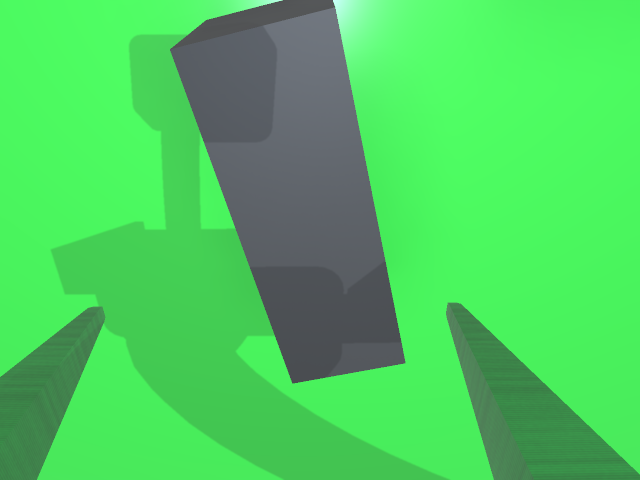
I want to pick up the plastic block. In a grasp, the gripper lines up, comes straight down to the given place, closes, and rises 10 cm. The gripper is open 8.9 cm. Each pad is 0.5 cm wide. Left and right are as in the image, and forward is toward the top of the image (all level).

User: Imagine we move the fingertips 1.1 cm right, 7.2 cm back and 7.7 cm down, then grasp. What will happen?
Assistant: It slips out as the fingers close.

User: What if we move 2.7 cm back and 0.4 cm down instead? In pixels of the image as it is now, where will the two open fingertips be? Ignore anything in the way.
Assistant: (129, 376) and (431, 372)

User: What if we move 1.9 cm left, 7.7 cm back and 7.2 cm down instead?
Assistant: (153, 344) and (347, 341)

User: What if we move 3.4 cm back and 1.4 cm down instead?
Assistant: (143, 367) and (422, 363)
